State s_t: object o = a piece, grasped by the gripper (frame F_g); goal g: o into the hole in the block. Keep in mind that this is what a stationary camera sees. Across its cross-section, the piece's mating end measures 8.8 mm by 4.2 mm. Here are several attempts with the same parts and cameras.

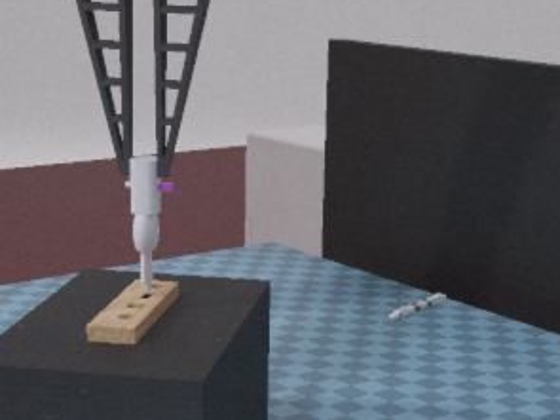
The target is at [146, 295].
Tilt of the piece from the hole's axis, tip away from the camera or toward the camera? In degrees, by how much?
0°

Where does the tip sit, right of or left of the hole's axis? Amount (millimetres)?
0 mm

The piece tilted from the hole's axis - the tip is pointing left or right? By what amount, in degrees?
0°

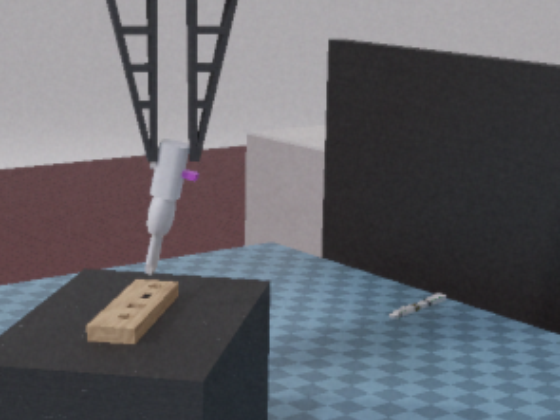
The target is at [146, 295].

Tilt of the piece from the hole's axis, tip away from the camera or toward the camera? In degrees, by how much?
Away, 4°

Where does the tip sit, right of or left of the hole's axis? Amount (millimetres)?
Right, 2 mm

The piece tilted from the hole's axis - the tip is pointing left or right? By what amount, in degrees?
Left, 11°

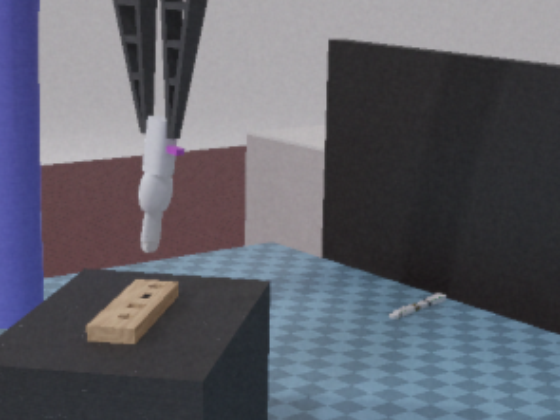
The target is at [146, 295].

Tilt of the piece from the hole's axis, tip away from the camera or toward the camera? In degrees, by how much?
Away, 2°

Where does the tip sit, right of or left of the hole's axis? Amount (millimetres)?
Right, 2 mm

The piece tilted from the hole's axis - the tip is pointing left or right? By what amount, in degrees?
Left, 6°

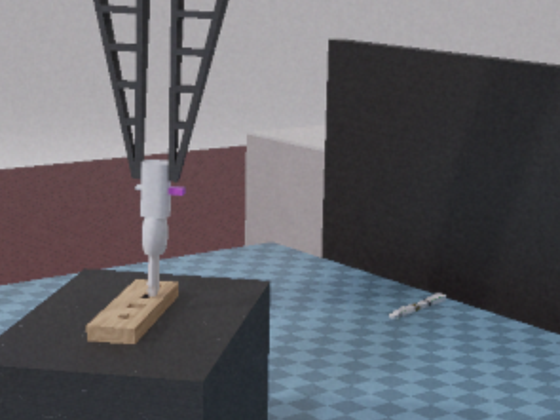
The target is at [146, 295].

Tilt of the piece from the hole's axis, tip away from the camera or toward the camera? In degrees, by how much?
Toward, 1°

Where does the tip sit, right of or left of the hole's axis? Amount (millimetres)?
Right, 4 mm

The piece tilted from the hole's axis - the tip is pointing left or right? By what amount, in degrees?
Left, 2°

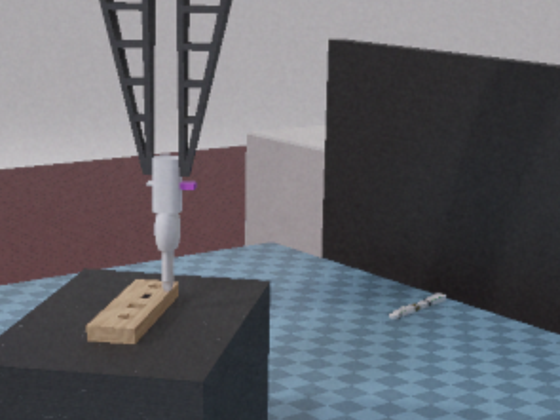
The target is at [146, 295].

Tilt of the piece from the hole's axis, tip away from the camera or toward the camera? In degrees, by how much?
0°

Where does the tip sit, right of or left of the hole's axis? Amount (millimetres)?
Right, 12 mm

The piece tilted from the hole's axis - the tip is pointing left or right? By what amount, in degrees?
0°

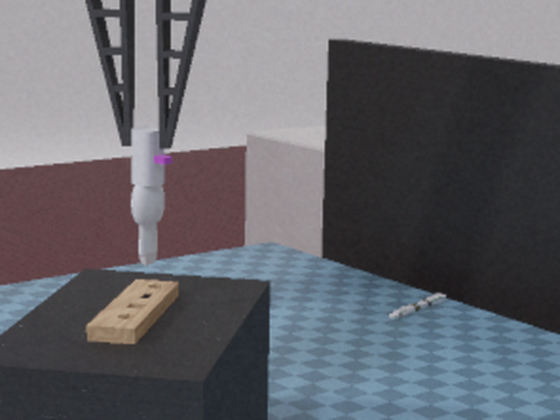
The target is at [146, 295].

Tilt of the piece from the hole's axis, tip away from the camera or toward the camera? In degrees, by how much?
0°

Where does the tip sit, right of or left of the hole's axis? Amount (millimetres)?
Right, 1 mm

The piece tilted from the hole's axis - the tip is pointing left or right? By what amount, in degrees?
0°

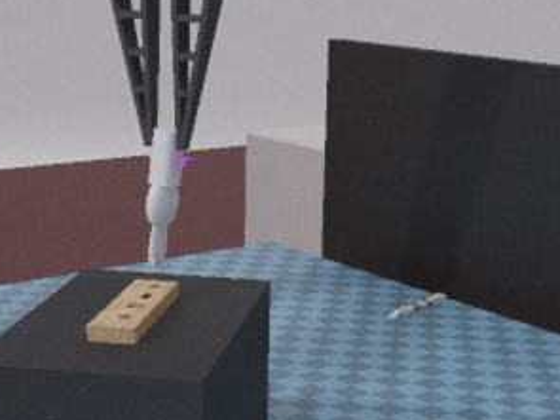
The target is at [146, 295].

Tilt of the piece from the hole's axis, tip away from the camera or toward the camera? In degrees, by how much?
Toward, 2°

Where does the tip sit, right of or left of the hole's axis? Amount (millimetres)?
Right, 5 mm

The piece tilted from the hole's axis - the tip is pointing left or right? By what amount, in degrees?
Left, 6°

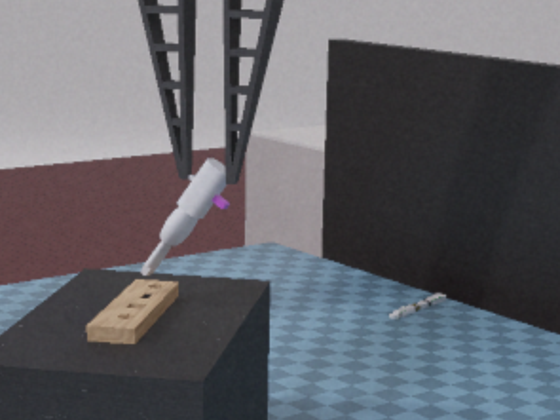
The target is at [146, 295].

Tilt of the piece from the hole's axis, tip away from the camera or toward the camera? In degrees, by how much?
Away, 10°

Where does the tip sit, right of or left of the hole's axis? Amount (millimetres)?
Left, 1 mm

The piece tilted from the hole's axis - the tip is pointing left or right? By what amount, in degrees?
Left, 33°
